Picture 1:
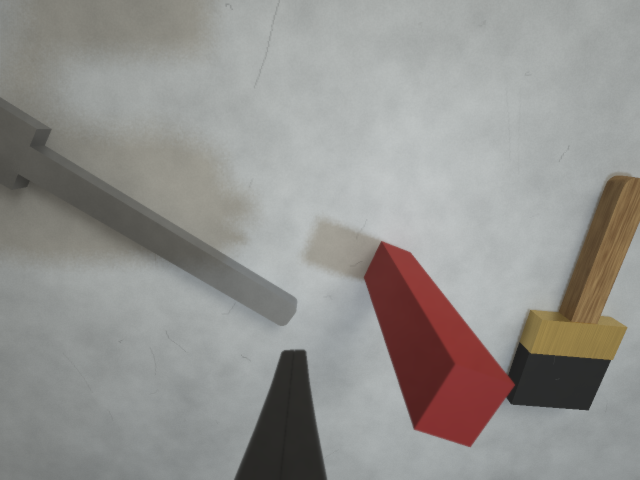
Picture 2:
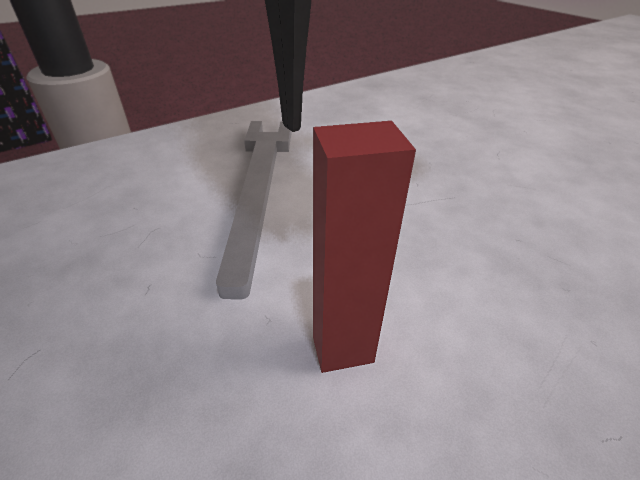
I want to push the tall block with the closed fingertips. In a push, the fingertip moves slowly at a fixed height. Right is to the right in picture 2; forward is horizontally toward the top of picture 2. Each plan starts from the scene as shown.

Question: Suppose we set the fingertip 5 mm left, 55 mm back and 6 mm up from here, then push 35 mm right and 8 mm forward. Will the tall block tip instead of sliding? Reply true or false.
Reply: true

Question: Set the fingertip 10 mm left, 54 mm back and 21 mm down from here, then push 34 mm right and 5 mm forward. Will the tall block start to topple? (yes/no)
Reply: yes

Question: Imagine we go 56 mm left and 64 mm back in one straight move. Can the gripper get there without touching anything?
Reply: Yes.

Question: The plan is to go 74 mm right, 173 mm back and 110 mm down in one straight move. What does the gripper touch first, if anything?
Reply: The tall block

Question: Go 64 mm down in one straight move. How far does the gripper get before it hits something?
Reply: All the way
